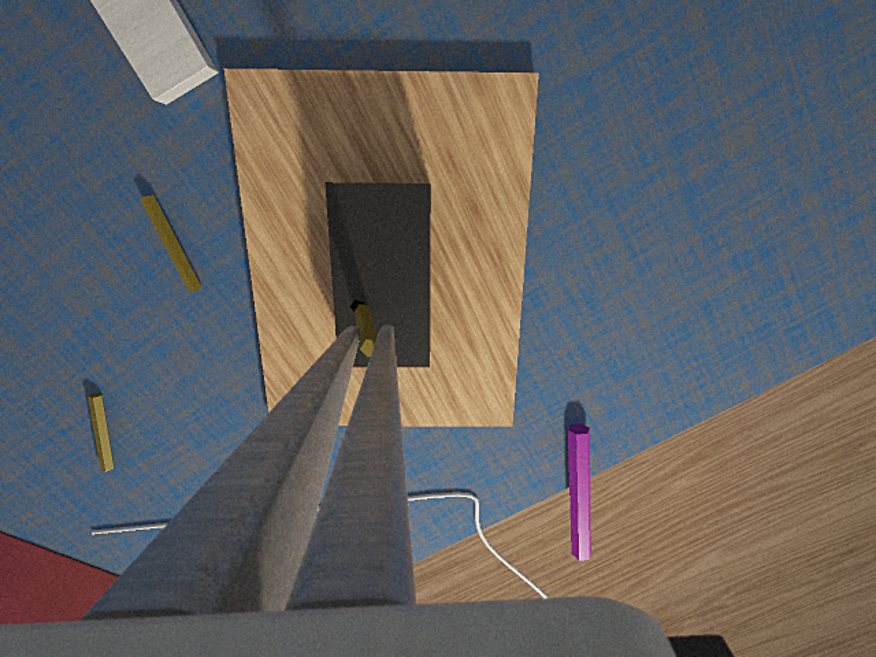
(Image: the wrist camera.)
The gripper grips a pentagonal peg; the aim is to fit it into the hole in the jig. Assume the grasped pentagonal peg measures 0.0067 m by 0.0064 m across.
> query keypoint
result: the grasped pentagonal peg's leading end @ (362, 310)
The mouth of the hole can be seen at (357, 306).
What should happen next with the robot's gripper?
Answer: Tilt the pentagonal peg's rear end 13 degrees to the left, pivoting on its tip. Roll it 3 degrees clockwise, as seen from its rear end. Move the pentagonal peg 2.5 mm to the left and 1.5 mm toward the top of the picture. Then push it straight in.
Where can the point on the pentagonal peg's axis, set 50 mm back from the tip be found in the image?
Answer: (370, 347)
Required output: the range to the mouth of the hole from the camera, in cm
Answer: 19.4 cm
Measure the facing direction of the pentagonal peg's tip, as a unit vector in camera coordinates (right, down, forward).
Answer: [-0.23, -0.30, 0.93]
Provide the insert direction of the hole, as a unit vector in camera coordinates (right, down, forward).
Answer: [-0.01, -0.30, 0.95]
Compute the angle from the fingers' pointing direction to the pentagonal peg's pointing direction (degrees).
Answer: 14 degrees
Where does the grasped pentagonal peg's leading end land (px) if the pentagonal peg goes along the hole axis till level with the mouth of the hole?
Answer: (363, 309)
